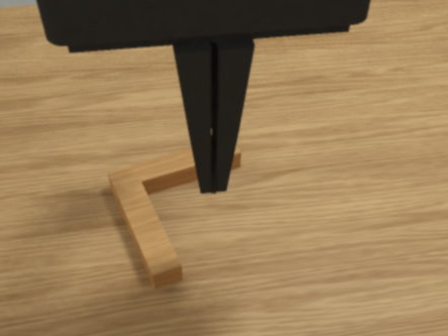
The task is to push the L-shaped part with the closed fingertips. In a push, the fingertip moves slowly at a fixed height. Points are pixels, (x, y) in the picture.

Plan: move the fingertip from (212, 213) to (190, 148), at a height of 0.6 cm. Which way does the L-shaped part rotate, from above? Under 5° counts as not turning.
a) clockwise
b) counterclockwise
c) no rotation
b
